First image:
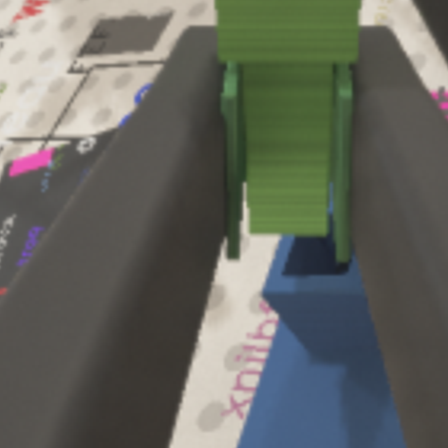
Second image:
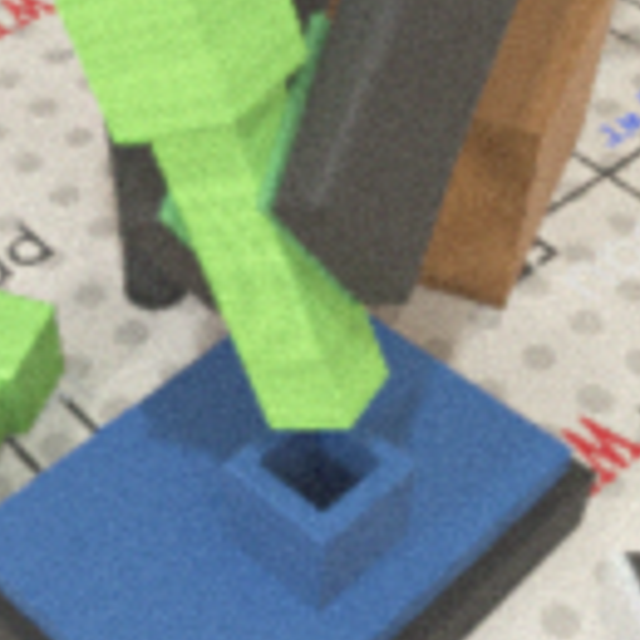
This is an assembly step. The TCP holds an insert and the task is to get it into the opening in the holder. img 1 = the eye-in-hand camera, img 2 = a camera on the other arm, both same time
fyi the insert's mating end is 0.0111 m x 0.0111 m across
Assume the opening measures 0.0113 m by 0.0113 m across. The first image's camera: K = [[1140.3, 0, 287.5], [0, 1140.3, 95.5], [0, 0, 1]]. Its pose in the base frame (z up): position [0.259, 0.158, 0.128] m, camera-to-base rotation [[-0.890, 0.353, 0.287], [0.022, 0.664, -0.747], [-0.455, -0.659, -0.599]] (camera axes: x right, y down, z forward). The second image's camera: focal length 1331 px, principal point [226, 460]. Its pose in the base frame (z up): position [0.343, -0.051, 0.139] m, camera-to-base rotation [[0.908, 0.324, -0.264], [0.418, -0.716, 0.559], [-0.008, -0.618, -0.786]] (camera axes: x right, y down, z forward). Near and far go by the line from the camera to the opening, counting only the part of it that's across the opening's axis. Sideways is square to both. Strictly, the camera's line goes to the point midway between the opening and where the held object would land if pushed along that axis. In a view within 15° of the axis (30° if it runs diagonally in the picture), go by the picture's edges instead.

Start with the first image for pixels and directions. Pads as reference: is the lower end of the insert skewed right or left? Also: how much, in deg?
0.0°
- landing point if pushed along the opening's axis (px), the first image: [322, 248]
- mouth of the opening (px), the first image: [323, 243]
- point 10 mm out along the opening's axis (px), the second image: [324, 409]
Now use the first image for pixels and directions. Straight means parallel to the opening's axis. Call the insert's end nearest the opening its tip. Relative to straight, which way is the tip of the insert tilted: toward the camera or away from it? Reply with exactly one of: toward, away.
away
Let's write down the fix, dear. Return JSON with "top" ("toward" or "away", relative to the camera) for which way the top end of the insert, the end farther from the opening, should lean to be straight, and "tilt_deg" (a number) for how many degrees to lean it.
{"top": "away", "tilt_deg": 19.6}
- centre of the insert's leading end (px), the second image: [329, 399]
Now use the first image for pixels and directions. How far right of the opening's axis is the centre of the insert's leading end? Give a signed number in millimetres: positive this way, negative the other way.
-0.5
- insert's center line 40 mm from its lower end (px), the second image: [205, 82]
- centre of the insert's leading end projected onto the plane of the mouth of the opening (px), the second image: [324, 458]
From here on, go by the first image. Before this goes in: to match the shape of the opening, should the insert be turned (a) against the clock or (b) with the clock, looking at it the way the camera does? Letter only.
b
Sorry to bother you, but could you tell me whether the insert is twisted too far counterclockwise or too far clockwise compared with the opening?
Counterclockwise
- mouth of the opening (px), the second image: [320, 462]
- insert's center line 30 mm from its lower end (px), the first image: [287, 61]
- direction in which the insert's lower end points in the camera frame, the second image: [0.36, 0.79, 0.50]
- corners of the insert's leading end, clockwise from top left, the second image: [311, 373], [389, 372], [349, 428], [268, 427]
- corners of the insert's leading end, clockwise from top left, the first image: [249, 171], [326, 171], [327, 235], [248, 235]
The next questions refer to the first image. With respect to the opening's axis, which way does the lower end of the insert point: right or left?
left
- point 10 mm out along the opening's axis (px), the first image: [293, 203]
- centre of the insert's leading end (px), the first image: [287, 202]
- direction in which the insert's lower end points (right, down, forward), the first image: [0.00, 0.65, 0.76]
